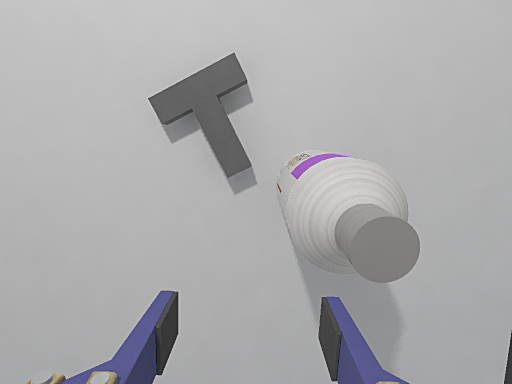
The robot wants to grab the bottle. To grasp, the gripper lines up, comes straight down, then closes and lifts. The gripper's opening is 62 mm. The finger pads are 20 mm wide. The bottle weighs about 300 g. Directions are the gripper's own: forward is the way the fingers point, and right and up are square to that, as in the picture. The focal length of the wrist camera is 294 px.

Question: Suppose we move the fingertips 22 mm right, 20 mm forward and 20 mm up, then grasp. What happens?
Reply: A finger hits the bottle on the way in.

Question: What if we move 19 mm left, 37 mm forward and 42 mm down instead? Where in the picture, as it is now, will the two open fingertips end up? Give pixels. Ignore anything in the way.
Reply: (163, 339) and (269, 343)

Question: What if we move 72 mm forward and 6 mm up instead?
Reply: (206, 241) and (297, 245)

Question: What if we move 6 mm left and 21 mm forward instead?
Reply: (178, 287) and (299, 291)
